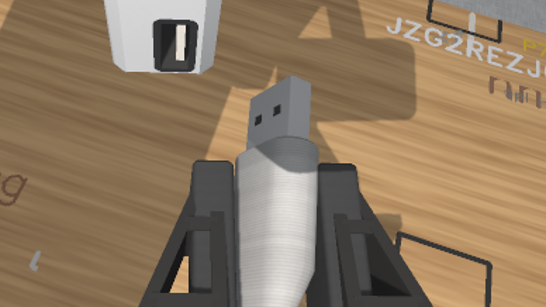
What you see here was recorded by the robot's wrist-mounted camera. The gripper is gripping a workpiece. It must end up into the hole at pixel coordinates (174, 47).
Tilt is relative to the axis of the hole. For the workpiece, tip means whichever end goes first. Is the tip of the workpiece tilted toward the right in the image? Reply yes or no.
yes
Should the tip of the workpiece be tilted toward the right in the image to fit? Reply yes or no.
no
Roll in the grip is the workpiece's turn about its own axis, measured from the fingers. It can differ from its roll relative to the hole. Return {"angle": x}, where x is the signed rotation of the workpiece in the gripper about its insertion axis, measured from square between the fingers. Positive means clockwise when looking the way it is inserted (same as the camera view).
{"angle": 28}
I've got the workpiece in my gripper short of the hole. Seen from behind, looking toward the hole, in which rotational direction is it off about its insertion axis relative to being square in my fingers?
Clockwise
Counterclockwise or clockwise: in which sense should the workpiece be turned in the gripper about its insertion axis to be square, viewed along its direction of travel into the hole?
Counterclockwise
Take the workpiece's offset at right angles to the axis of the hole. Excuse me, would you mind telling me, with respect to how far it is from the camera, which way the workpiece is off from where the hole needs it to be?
Too far from the camera
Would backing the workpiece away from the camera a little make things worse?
Yes
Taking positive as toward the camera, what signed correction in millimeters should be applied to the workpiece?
+13.2 mm
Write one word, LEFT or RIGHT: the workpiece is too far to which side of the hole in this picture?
RIGHT
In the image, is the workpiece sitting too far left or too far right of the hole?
Right
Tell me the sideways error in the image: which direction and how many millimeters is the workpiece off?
Right, 17.5 mm
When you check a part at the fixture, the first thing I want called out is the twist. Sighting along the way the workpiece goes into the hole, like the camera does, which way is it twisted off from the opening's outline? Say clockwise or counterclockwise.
clockwise
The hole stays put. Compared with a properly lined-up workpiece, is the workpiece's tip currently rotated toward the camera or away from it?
The tip is rotated 2° toward the camera.
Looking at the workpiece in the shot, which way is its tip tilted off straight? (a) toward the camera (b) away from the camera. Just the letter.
a
